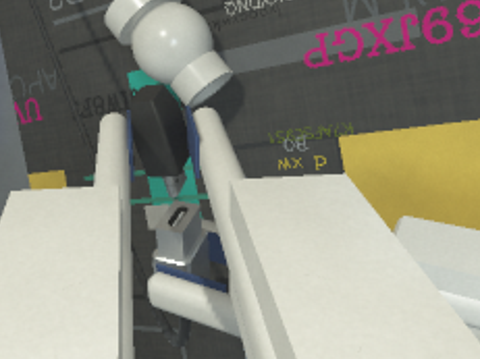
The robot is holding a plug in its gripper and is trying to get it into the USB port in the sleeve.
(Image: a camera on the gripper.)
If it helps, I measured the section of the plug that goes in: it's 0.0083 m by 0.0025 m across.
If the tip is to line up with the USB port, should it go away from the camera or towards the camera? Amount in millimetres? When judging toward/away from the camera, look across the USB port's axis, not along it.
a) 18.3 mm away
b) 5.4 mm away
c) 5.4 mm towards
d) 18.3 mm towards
b
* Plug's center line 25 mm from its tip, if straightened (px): [170, 89]
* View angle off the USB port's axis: 55°
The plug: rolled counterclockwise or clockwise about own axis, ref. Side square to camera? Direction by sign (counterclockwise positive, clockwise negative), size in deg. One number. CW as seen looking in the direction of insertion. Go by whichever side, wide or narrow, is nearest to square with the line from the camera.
-30
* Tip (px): [178, 187]
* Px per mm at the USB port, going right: 4.0
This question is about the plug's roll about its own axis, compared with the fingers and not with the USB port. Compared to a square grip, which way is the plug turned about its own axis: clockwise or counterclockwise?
Clockwise
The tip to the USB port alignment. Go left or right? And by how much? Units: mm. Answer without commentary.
Left, 0.6 mm
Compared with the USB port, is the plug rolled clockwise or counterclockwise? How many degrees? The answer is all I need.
Counterclockwise, 2°
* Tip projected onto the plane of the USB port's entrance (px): [181, 228]
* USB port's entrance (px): [178, 216]
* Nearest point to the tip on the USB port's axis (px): [174, 175]
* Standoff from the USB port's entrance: 11.8 mm
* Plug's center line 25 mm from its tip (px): [148, 95]
